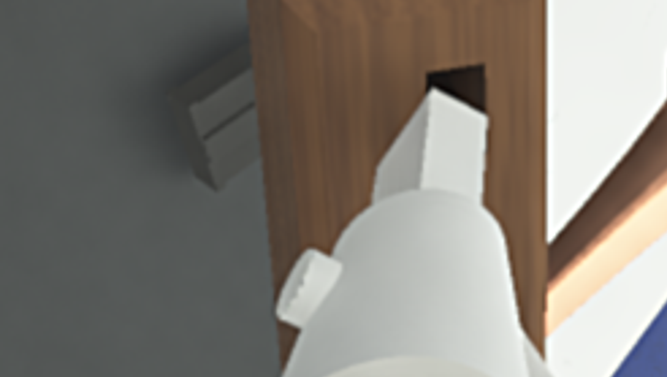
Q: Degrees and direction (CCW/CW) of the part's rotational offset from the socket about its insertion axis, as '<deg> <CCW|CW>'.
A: 31.8 CW
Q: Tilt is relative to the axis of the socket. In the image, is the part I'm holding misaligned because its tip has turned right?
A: Yes
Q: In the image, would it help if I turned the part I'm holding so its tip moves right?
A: No
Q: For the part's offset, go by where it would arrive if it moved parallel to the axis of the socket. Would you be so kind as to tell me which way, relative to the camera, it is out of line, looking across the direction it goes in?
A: Toward the camera
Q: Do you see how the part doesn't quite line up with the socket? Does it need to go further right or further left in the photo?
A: It needs to go further right.
